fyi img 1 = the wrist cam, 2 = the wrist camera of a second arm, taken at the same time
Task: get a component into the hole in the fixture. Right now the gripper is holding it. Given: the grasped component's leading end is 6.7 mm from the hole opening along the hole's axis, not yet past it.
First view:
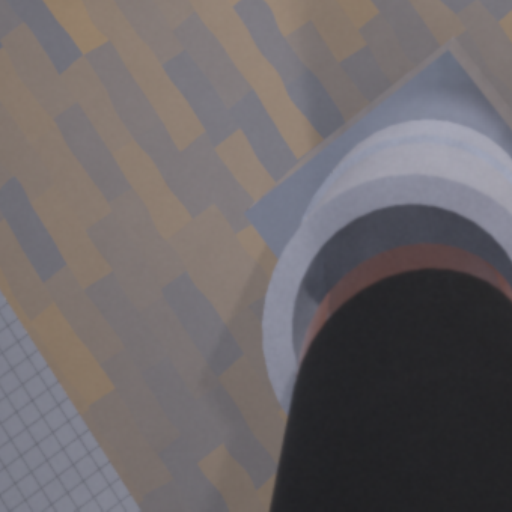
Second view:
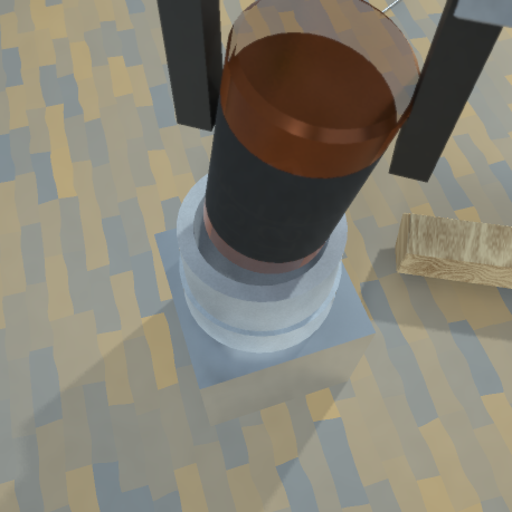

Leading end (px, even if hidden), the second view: (265, 217)
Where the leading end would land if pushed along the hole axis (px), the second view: (265, 228)
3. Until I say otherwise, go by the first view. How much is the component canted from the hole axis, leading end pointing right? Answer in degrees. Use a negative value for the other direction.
-9.9
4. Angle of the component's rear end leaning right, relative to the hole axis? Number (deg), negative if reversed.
9.9
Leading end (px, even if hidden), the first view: (416, 353)
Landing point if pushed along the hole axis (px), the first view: (419, 332)
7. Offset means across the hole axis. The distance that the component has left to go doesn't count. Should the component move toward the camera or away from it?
toward
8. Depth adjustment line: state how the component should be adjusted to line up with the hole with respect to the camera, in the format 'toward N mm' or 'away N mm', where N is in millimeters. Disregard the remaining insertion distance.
toward 1 mm
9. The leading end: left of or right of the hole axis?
Right
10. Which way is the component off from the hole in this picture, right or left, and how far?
Right, 2 mm
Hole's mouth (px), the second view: (261, 224)
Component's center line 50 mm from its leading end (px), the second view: (299, 128)
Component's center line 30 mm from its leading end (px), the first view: (434, 497)
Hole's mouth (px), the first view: (411, 326)
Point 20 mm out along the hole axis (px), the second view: (262, 191)
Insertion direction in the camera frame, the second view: [0.01, 0.47, 0.88]
